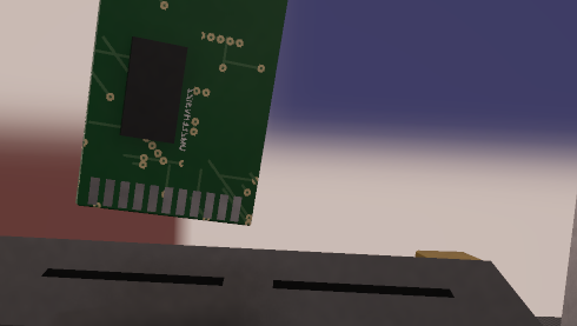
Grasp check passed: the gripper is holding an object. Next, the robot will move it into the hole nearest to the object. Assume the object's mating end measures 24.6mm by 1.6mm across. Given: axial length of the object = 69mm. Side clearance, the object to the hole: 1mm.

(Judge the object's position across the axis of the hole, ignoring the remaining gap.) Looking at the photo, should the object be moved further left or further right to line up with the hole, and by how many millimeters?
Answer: Further left, 4.6 mm

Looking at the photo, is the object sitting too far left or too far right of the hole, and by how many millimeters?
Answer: Too far right, 4.6 mm

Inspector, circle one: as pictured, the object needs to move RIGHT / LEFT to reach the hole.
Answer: Left

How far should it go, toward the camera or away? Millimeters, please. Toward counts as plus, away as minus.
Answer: -4.9 mm

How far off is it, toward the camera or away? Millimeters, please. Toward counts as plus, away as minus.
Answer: +4.9 mm

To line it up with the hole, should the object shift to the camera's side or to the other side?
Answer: the other side

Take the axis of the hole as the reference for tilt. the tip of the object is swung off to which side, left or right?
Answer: left

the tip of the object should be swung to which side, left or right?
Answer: right

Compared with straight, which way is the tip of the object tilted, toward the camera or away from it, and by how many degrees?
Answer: Toward the camera, 7.4°
